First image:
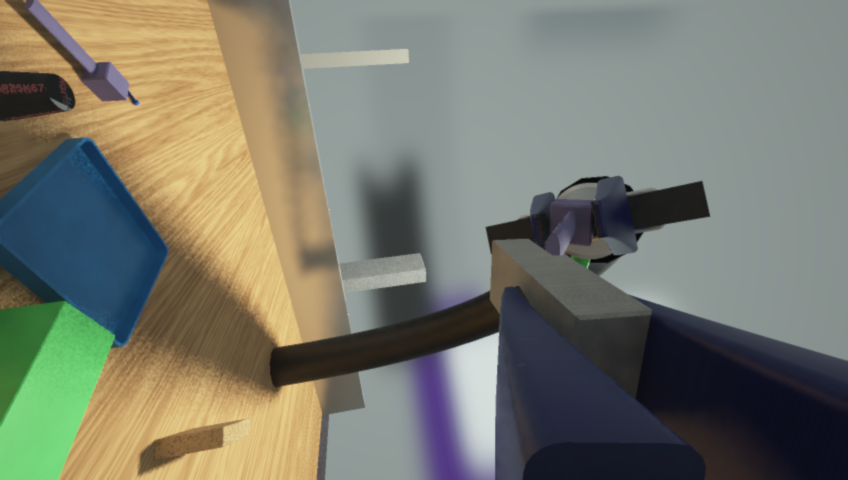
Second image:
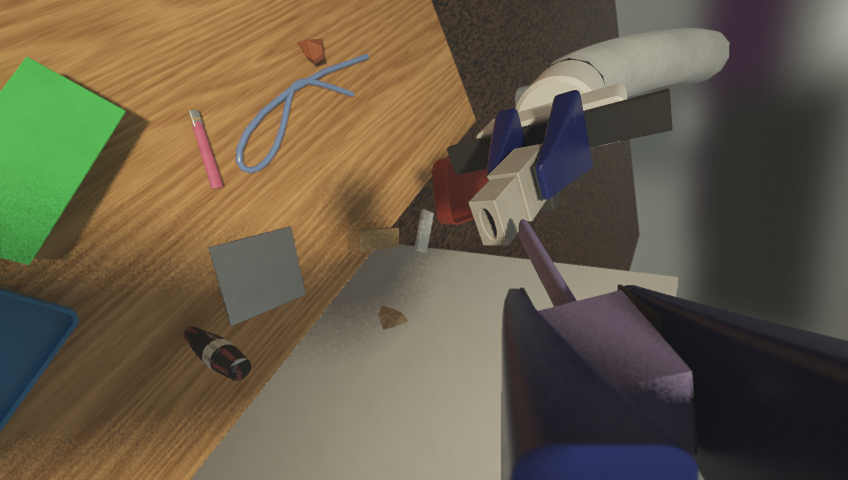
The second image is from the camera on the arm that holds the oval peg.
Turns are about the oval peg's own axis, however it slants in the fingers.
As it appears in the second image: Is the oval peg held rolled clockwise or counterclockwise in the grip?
Counterclockwise
